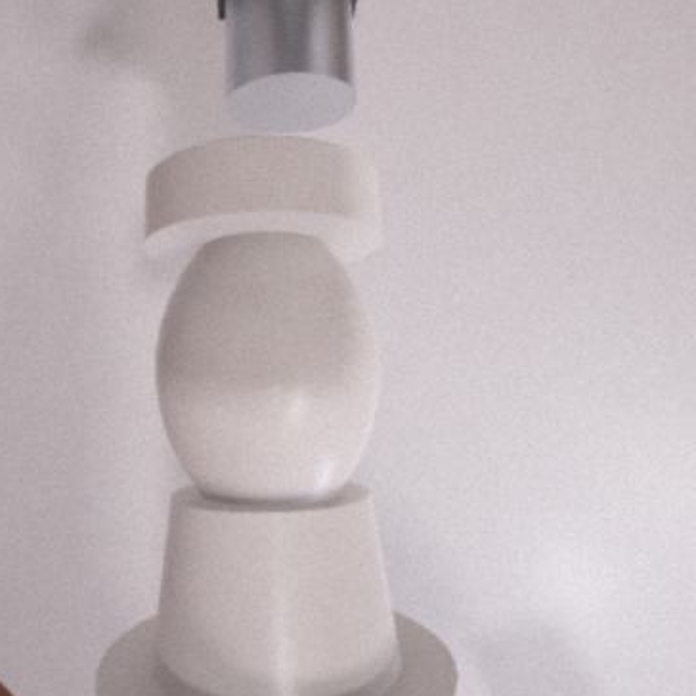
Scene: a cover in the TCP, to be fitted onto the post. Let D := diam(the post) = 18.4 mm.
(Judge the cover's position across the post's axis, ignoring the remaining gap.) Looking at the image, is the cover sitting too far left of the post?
Yes

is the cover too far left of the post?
yes

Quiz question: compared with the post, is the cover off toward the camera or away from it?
Toward it

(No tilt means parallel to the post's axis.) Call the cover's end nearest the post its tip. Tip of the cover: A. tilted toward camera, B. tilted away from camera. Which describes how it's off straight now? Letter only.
B
